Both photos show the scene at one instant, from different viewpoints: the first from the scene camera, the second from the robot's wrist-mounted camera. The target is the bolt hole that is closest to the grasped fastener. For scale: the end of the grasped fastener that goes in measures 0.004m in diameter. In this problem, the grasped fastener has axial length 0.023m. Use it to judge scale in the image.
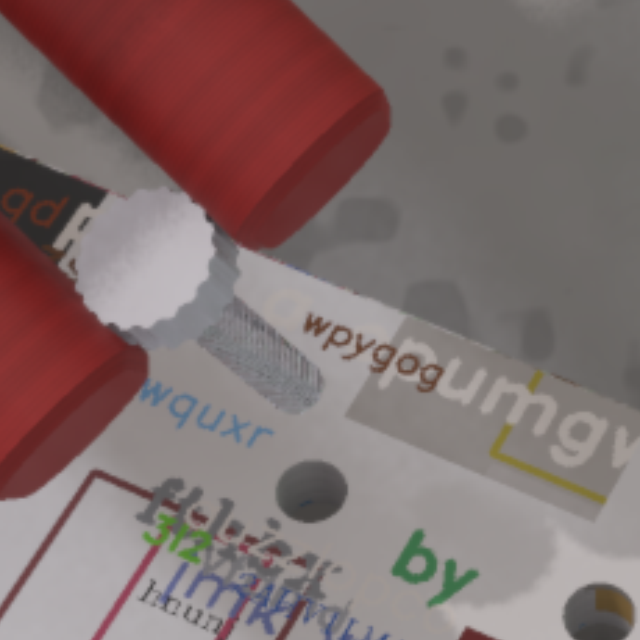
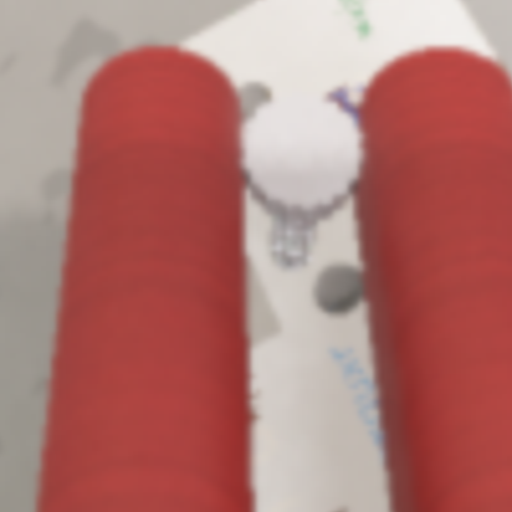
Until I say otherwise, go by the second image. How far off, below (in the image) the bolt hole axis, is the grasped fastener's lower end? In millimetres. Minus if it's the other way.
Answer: 1
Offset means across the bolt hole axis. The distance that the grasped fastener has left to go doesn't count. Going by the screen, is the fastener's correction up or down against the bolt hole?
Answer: The correction is up on the screen.
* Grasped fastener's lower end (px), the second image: (290, 249)
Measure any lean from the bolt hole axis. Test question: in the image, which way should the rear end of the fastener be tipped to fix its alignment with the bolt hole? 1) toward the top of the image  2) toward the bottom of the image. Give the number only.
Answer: 1
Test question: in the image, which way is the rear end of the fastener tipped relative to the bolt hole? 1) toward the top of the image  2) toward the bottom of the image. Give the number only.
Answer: 2
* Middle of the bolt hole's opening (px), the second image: (338, 288)
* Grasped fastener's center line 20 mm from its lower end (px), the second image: (300, 161)
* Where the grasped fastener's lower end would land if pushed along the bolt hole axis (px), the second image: (327, 301)
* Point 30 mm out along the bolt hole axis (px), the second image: (234, 138)
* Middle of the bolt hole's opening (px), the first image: (311, 491)
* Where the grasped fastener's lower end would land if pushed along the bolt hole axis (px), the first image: (314, 471)
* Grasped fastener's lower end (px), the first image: (298, 388)
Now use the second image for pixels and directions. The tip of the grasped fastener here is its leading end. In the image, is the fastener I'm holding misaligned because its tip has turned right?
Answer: No
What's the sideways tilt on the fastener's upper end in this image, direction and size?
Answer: Right, 19.7°
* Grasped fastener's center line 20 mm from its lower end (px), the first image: (163, 273)
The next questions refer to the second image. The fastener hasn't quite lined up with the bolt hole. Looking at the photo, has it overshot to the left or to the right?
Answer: It has overshot to the left.
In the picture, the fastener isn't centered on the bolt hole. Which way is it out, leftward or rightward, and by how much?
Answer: Leftward, 1 mm
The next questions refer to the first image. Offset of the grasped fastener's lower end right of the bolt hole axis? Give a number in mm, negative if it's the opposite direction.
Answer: 0
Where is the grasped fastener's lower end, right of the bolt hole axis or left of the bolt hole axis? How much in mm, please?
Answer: 0 mm
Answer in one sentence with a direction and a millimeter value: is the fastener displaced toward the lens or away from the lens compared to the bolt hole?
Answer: It is displaced 2 mm away from the lens.
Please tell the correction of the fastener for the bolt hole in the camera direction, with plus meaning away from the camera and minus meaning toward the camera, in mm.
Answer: -2 mm
